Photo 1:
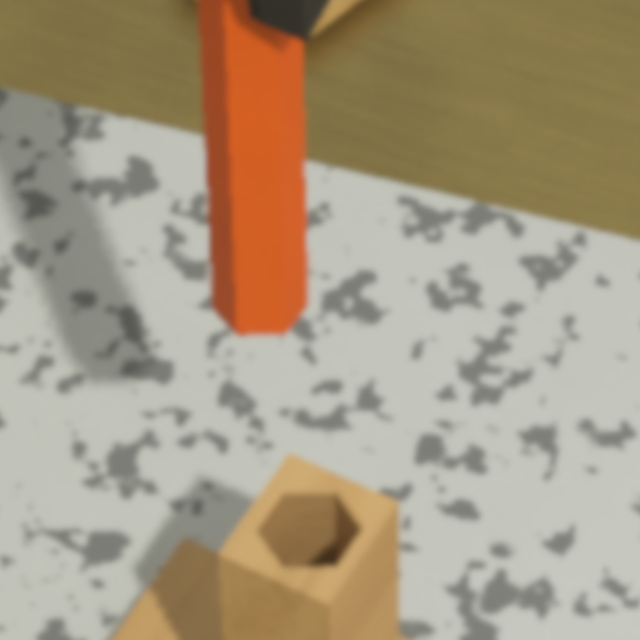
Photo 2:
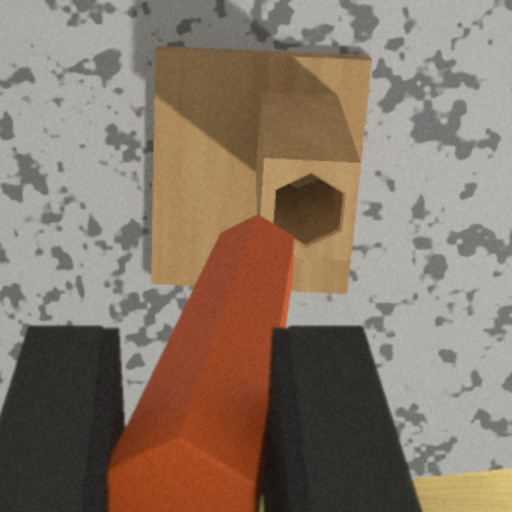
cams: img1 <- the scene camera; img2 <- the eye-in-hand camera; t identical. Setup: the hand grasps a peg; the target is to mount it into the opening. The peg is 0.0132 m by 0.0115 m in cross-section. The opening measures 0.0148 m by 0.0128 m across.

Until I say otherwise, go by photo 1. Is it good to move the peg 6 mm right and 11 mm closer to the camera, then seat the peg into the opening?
Not yet. Swing the peg's back end 11° closer to the camera, pivoting on its tip. Then make that move, and slide it straight in.

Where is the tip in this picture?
[260, 308]

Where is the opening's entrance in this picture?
[309, 527]

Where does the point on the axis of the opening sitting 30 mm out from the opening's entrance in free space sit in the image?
[305, 401]

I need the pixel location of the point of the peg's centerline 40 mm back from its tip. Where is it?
[252, 77]

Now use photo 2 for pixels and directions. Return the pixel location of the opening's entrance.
[307, 210]

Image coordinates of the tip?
[256, 255]

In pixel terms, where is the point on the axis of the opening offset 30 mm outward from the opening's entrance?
[318, 277]

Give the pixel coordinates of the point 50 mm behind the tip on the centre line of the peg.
[221, 373]

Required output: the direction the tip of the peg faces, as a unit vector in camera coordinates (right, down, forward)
[0.13, -0.22, 0.97]

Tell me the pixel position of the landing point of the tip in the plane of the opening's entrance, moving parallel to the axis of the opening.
[254, 175]

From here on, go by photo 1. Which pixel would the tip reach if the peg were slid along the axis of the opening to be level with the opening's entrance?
[267, 466]
